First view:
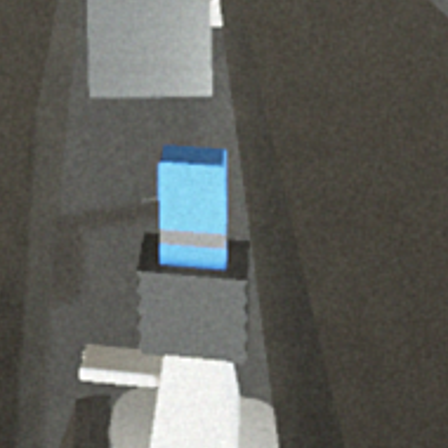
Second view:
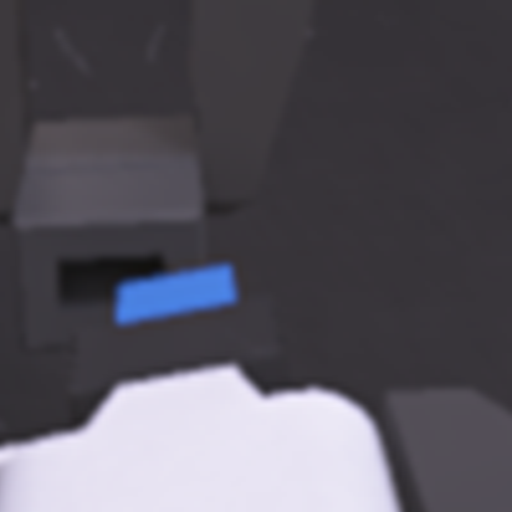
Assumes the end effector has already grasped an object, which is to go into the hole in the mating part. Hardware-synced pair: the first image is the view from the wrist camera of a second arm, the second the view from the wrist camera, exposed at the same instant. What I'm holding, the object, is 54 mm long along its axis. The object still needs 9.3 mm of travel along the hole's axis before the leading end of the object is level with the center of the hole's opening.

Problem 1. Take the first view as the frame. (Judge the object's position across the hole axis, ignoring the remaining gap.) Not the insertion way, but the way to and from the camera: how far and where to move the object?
1.3 mm farther from the camera
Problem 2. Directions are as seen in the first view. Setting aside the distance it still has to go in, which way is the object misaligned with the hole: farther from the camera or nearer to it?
Nearer
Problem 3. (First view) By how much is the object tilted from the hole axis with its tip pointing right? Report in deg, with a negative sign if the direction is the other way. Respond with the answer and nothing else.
0
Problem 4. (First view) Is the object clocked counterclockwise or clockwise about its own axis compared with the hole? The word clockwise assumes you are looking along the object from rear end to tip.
Counterclockwise
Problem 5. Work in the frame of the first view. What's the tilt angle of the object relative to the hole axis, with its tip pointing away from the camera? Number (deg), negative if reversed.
0
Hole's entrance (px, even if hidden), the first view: (150, 76)
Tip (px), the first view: (193, 155)
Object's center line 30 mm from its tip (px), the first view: (195, 383)
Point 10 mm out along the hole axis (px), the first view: (151, 154)
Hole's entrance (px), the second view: (111, 283)
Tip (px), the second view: (179, 300)
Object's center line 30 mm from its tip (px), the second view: (186, 465)
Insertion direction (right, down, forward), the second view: [-0.03, -0.17, 0.99]
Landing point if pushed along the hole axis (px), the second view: (177, 261)
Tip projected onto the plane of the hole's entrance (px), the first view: (192, 81)
